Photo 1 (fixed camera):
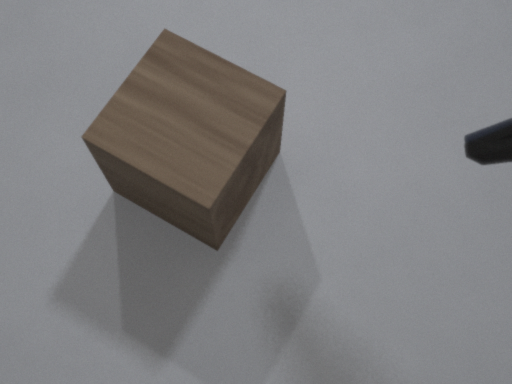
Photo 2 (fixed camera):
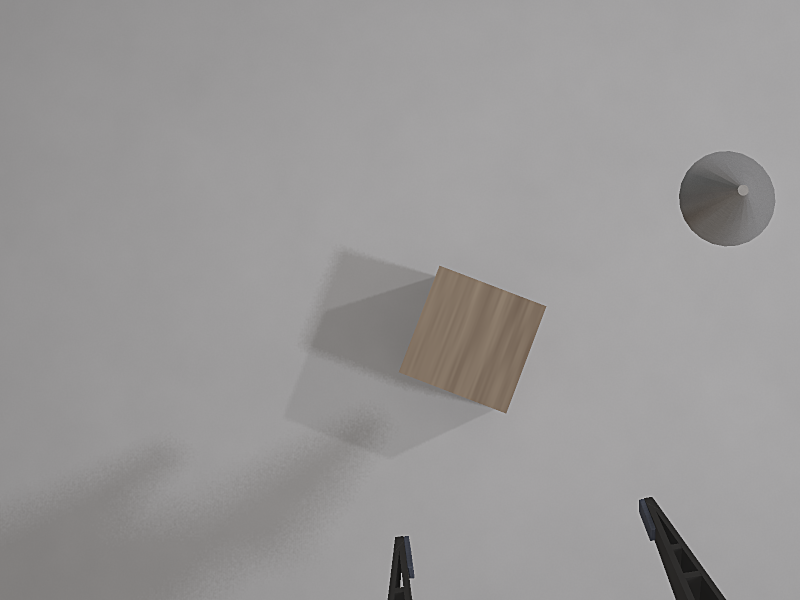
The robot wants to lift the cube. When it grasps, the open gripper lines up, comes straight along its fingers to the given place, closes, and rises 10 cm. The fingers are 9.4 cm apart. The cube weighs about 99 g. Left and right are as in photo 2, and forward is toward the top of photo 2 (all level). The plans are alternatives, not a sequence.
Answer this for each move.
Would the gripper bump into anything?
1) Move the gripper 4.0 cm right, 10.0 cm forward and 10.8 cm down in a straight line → Yes.
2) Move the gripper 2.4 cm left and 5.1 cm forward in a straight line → No.
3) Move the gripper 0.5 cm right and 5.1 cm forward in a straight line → No.
